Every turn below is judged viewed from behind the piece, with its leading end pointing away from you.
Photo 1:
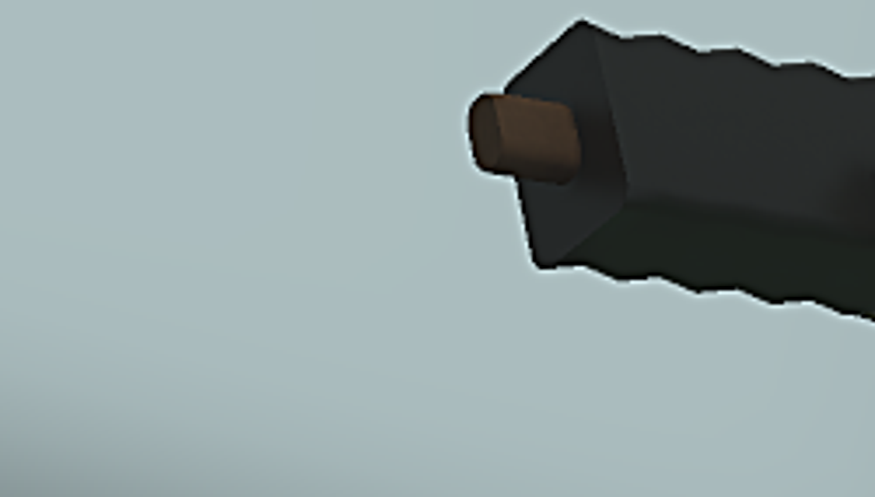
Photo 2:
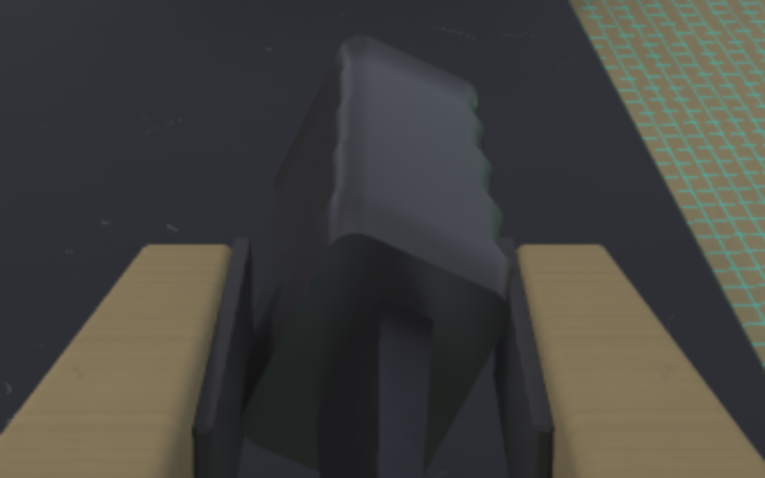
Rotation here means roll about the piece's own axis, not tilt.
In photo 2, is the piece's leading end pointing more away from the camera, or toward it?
away
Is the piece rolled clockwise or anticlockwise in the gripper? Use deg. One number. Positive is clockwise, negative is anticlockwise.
26
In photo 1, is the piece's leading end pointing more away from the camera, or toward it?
toward
